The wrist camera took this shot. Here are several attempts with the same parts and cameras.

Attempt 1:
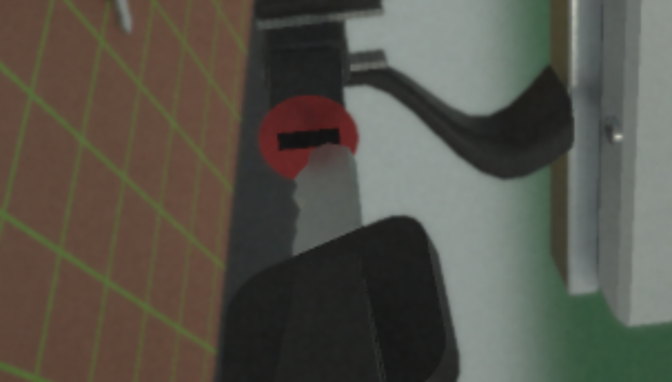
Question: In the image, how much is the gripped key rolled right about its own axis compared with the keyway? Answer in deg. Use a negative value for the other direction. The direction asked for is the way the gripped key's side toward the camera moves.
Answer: -22
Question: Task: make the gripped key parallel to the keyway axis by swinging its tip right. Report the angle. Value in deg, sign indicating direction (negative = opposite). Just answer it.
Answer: 0
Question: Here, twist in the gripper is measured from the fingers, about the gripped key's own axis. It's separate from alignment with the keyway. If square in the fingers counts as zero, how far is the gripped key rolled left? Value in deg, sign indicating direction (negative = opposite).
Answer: 13
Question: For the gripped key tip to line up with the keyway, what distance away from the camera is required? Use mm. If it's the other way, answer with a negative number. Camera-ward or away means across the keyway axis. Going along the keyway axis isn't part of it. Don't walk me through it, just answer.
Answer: 0.2

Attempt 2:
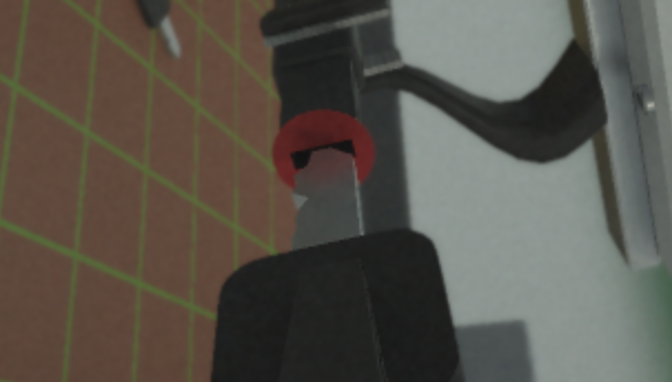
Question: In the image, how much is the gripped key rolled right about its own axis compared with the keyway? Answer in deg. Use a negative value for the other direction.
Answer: 0
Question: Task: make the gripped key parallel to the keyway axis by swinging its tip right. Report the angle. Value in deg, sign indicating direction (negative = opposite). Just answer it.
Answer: 0
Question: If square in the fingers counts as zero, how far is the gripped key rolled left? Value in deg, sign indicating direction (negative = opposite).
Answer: 0
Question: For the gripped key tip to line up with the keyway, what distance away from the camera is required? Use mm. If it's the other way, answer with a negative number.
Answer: 0.0

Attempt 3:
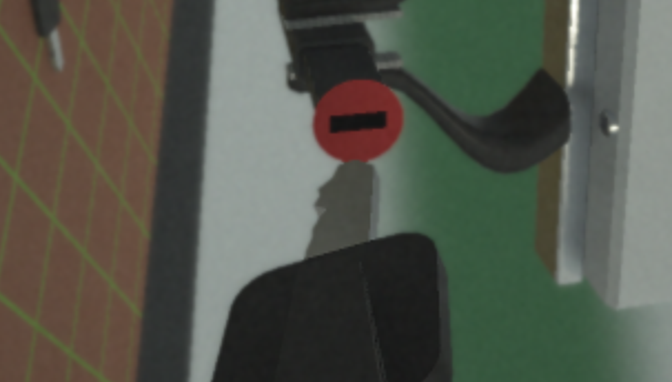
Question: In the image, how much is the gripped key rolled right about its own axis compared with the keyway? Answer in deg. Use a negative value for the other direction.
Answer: -20
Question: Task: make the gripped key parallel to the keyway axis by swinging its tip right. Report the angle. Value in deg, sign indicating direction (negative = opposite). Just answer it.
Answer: -13
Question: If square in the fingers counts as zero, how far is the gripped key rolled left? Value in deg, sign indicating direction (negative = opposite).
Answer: 8
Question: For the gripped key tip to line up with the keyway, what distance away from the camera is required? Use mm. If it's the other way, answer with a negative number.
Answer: 1.2

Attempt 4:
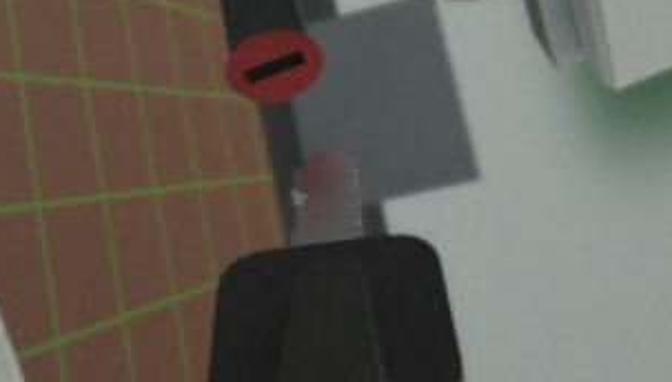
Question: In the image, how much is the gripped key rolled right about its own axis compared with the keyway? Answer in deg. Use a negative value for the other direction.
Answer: 12
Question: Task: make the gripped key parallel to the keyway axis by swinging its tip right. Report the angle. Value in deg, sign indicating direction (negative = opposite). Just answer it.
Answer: -7
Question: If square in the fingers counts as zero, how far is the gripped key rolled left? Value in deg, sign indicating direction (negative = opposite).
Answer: -6
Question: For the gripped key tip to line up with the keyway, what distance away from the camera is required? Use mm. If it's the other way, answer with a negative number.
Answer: -7.7

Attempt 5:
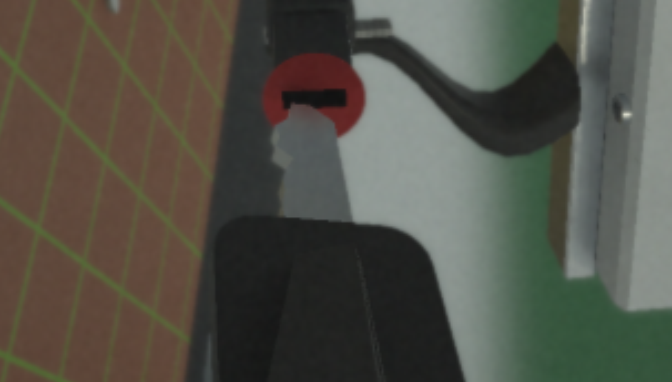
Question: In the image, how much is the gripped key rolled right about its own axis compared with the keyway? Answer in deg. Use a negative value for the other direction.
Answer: 15
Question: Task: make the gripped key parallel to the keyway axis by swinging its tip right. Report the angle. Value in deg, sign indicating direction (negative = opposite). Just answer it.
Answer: 5
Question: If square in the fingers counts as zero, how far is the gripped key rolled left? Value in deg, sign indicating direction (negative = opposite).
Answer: -27
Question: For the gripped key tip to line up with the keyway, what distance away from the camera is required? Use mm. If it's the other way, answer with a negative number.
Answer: -0.1

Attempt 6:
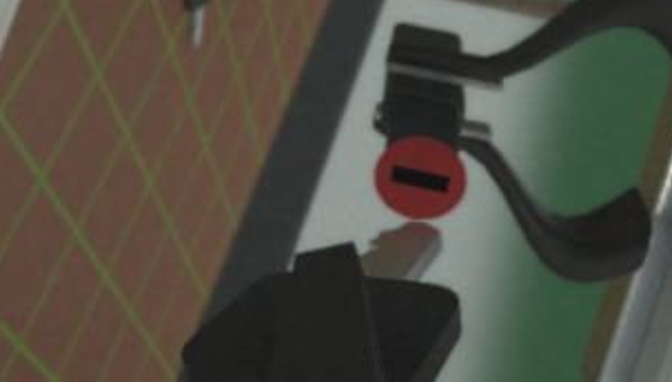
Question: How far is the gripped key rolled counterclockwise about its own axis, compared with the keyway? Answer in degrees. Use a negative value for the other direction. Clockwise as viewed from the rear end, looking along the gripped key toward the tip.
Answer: 18
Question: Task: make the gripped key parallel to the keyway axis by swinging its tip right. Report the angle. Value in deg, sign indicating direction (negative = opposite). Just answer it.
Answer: -16
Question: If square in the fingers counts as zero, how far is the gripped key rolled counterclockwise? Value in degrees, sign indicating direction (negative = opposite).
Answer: -2
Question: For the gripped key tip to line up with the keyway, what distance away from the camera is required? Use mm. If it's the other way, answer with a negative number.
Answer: 0.0

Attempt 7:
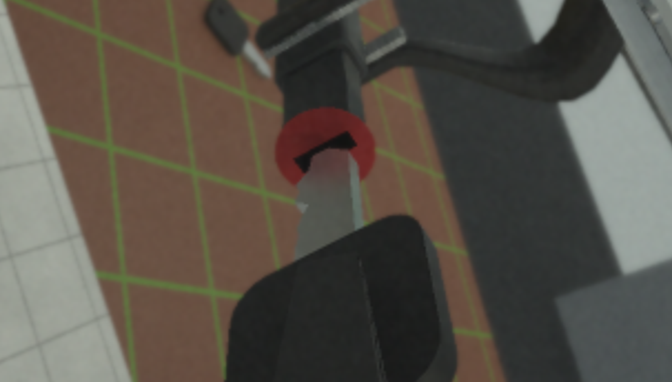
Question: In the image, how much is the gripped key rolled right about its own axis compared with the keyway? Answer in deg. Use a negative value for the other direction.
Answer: 0
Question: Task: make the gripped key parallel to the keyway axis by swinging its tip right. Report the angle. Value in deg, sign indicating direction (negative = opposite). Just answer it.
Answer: 0
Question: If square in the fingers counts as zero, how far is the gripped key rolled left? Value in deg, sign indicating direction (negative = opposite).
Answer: 17
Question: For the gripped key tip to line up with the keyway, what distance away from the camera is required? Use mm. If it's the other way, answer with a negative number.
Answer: -0.1

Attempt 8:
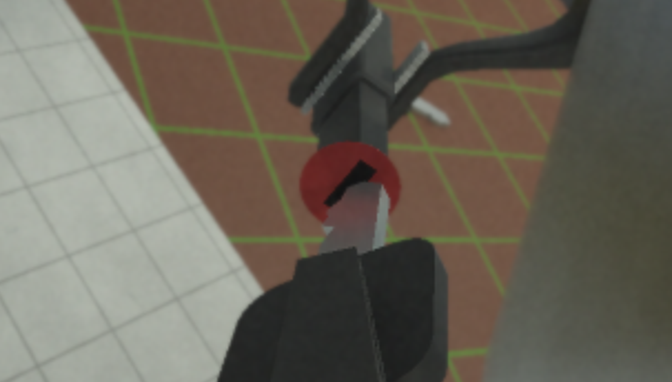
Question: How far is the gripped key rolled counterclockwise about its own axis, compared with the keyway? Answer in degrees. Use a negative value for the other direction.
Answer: -27
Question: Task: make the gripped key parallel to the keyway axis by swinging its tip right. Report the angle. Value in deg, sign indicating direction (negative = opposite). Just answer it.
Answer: -5
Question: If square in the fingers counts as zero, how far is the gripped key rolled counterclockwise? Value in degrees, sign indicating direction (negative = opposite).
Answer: 13
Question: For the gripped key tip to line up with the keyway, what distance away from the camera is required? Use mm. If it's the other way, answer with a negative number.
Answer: -0.6
